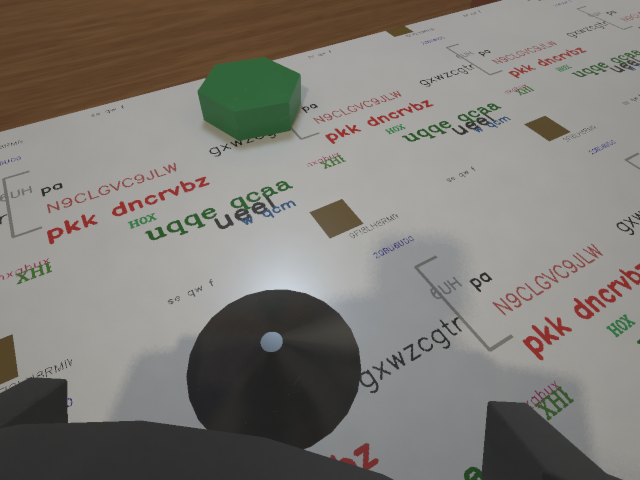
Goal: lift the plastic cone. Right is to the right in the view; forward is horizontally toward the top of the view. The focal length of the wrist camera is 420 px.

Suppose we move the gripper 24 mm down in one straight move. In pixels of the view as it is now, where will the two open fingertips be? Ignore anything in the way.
[106, 445] and [456, 464]

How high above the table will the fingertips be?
30 mm

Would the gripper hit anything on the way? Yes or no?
No

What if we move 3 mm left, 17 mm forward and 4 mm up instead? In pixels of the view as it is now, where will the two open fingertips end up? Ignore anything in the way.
[76, 343] and [462, 362]

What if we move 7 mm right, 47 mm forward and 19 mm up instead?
[128, 215] and [490, 231]
